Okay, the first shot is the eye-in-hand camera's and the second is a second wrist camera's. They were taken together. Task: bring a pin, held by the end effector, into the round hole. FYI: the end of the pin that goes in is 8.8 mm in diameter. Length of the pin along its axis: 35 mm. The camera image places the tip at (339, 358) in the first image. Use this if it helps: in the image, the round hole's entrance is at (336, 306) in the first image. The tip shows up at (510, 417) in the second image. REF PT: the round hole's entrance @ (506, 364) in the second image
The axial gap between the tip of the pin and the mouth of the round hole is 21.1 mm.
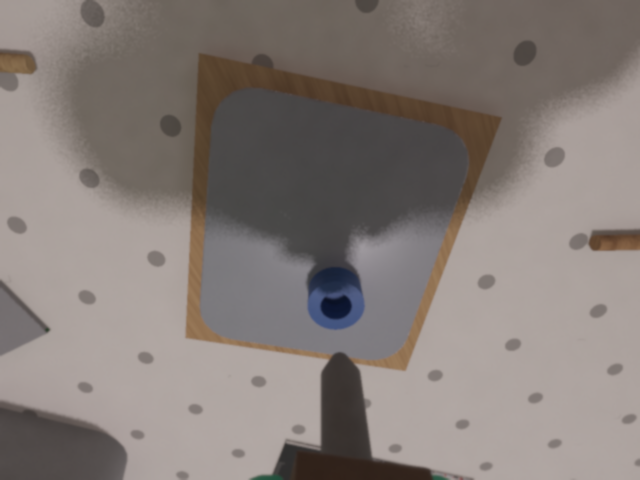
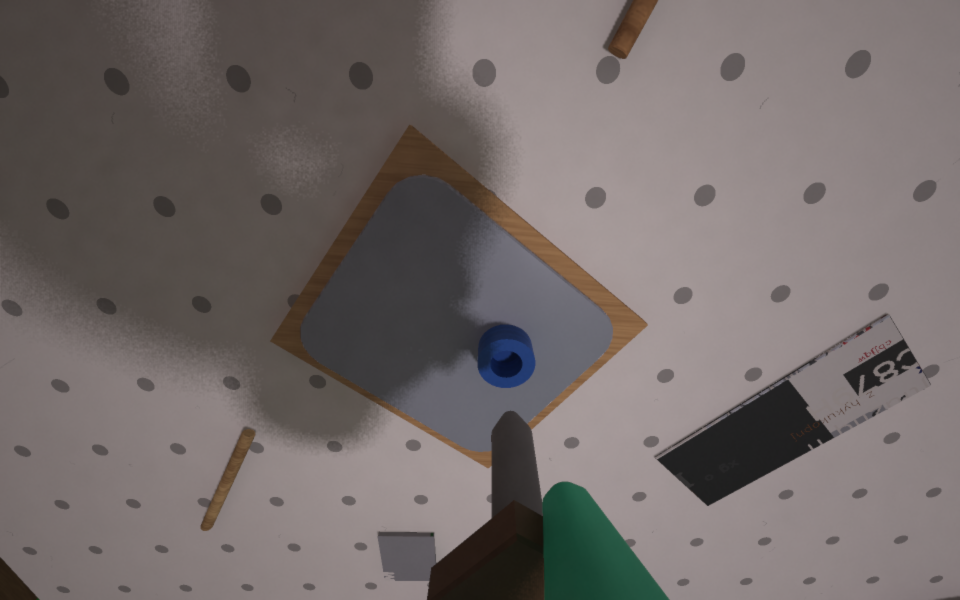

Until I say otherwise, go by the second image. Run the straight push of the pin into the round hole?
Yes. It's lined up and straight, so push it straight in.
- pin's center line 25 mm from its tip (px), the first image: (346, 465)
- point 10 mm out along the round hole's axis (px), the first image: (337, 328)
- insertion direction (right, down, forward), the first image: [0.00, -0.40, 0.92]
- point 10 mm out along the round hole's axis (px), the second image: (508, 386)
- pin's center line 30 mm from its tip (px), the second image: (520, 558)
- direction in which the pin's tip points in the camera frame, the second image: [0.00, -0.40, 0.92]
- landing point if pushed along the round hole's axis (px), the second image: (506, 364)
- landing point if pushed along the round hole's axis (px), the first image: (335, 306)
